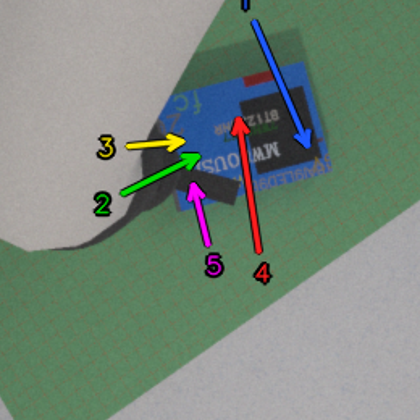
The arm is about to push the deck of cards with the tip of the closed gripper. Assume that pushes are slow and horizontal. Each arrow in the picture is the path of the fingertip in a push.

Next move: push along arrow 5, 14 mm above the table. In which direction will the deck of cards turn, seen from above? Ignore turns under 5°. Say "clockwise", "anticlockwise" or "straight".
clockwise
